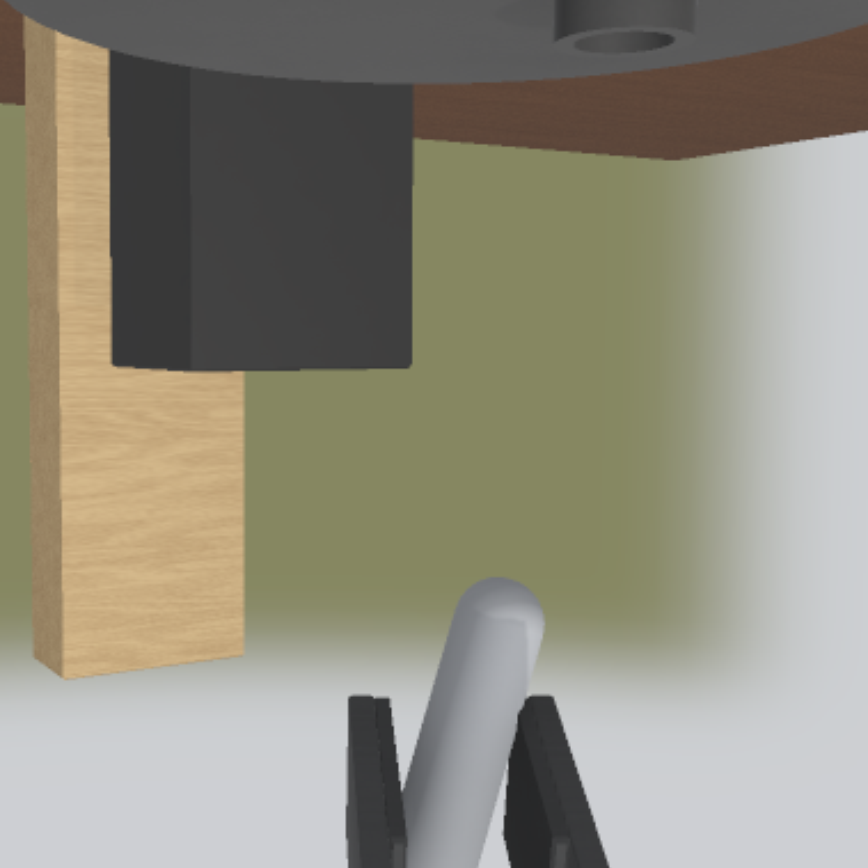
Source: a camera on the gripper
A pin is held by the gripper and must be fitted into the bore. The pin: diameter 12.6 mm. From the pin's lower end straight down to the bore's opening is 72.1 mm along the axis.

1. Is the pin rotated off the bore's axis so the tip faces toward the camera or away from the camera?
away
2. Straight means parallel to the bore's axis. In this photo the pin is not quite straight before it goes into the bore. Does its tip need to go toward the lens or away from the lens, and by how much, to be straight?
Toward the lens, 13°
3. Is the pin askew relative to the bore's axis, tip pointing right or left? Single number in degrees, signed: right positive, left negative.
15
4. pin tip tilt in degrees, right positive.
15
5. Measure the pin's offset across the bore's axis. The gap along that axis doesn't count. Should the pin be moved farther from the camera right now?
No
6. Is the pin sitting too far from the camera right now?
Yes
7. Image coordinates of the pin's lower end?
(511, 579)
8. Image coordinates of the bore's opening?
(623, 42)
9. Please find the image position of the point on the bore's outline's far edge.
(621, 53)
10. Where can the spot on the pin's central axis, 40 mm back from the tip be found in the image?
(430, 861)
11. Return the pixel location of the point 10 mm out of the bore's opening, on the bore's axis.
(622, 120)
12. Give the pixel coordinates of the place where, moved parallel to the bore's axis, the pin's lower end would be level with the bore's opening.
(517, 56)
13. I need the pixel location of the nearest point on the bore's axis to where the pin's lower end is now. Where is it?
(614, 591)
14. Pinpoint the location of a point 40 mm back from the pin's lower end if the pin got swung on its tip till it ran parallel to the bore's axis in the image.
(507, 857)
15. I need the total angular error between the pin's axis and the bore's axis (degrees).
20°
